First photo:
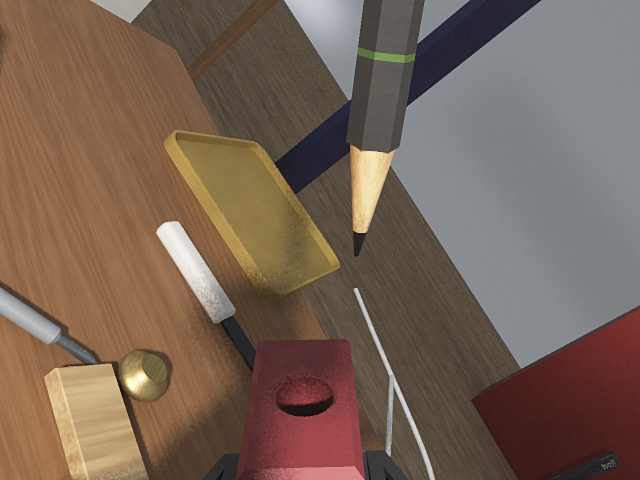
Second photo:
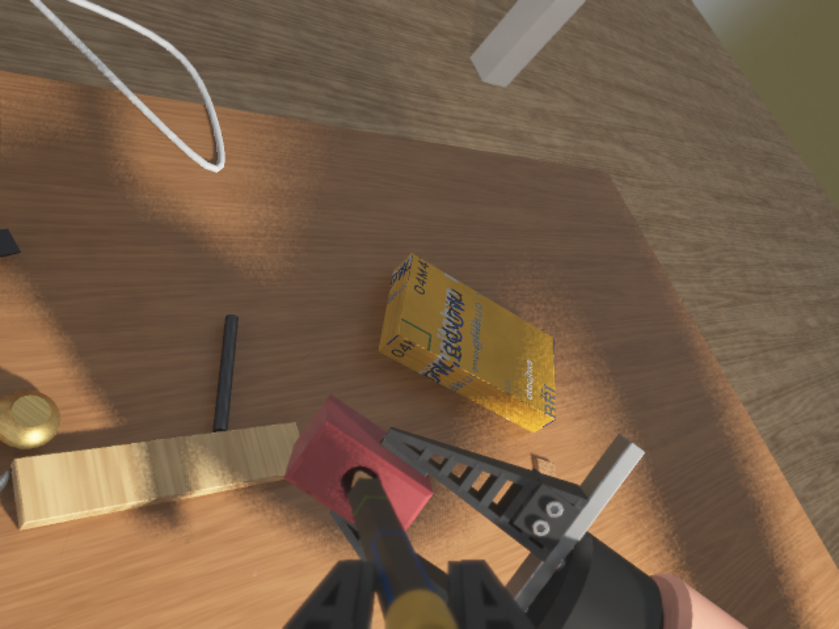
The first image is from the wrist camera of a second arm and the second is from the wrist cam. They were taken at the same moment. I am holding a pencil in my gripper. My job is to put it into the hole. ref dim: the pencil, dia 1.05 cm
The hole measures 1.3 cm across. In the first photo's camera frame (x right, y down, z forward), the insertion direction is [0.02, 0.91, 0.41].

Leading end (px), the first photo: (356, 255)
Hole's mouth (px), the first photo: (304, 393)
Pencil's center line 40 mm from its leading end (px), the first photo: (385, 62)
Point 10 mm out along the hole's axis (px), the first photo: (303, 355)
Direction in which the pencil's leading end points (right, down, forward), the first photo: [-0.10, 0.89, 0.45]
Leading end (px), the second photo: (357, 471)
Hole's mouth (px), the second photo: (359, 485)
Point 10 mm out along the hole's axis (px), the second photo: (359, 496)
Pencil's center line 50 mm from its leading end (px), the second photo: (380, 528)
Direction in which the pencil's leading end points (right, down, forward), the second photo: [-0.19, -0.04, 0.98]
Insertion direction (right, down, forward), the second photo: [-0.08, -0.11, 0.99]
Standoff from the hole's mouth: 29.2 mm
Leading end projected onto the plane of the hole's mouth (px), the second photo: (358, 442)
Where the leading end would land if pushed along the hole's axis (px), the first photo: (355, 366)
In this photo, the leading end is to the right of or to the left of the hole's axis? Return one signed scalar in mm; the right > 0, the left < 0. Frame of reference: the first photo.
11.6
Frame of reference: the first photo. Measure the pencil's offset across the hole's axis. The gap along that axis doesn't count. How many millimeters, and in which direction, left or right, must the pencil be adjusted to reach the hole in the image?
11.6 mm, left
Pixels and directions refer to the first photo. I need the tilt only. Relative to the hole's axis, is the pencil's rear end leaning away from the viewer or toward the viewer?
Toward
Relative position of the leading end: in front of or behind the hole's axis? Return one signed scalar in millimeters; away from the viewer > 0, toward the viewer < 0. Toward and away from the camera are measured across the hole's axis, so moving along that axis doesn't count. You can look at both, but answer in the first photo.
9.4
